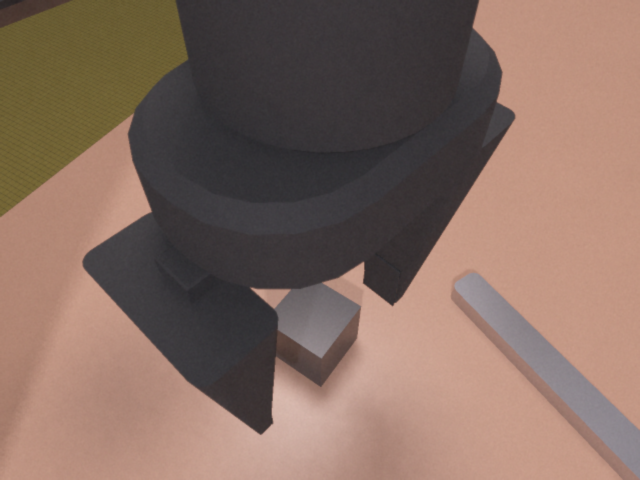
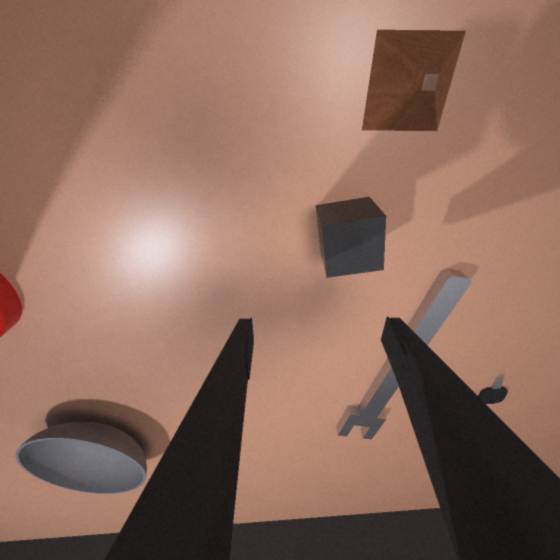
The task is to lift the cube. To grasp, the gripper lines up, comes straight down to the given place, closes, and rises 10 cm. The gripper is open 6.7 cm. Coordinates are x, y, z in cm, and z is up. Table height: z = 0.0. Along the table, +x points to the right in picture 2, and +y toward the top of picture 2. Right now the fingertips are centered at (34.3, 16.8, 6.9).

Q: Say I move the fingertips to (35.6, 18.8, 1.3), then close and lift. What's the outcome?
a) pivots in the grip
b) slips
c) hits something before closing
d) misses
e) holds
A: e

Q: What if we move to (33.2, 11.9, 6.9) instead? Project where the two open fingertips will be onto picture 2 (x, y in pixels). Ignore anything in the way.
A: (240, 387) and (349, 387)

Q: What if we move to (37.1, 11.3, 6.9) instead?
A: (303, 393) and (411, 393)

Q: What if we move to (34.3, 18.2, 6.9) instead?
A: (251, 308) and (389, 307)

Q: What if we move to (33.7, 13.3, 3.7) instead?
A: (252, 334) and (349, 333)

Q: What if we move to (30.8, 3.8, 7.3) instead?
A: (216, 457) and (304, 457)

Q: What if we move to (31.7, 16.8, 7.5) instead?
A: (200, 336) and (334, 335)

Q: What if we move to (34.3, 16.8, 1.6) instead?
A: (260, 273) and (359, 273)
